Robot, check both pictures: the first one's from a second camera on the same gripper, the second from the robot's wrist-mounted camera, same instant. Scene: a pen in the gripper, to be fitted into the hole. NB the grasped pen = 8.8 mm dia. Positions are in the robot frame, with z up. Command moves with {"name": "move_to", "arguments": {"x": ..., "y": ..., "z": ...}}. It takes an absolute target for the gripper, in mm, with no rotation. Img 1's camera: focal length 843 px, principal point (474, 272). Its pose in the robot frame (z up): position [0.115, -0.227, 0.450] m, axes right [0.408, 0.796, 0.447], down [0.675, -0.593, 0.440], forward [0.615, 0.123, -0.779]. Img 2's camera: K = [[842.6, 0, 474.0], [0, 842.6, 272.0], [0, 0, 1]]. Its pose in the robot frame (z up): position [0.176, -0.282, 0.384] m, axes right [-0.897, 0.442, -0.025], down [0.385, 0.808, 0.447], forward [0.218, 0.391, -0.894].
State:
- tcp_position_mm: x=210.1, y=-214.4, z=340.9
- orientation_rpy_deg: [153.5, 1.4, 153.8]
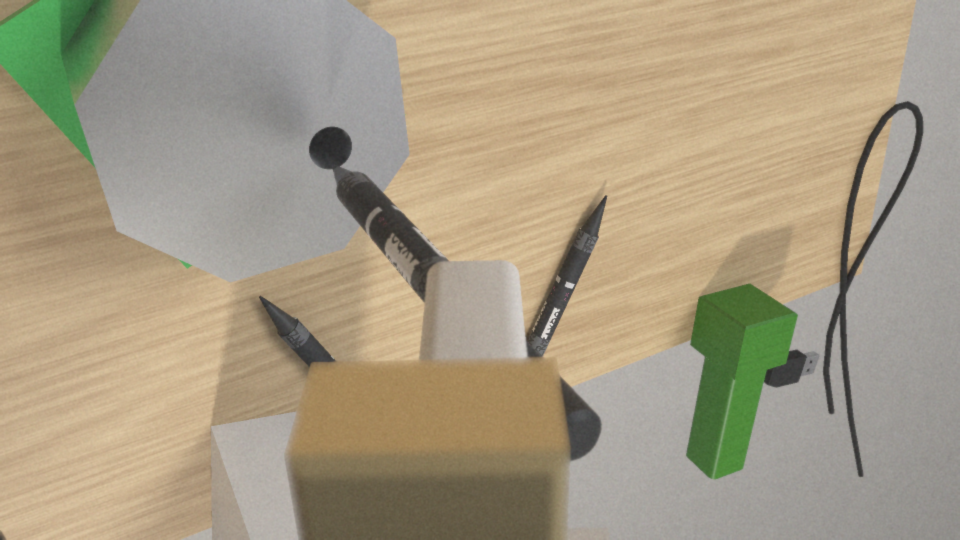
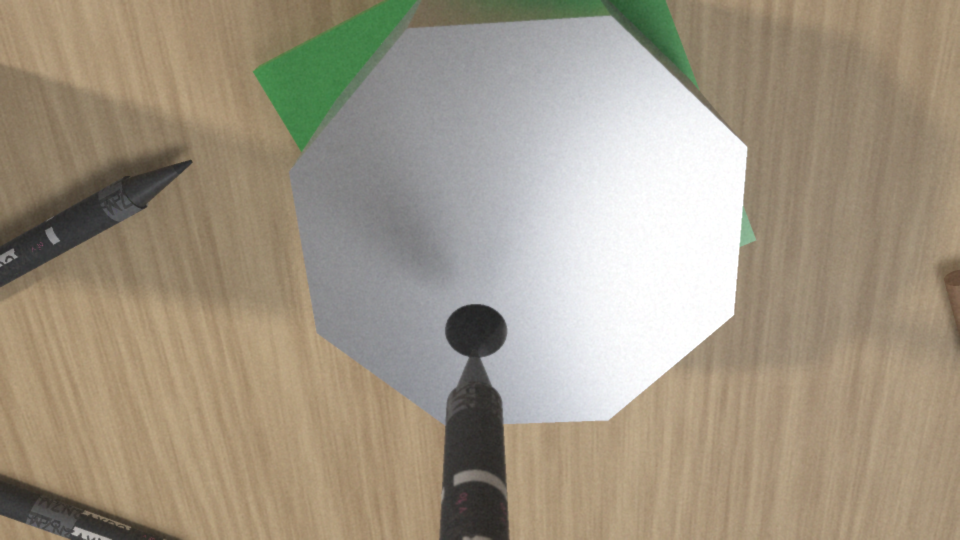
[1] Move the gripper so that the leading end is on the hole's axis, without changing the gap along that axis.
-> {"name": "move_to", "arguments": {"x": 211.5, "y": -211.5, "z": 340.9}}

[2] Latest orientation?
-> [153.5, 1.4, 153.8]
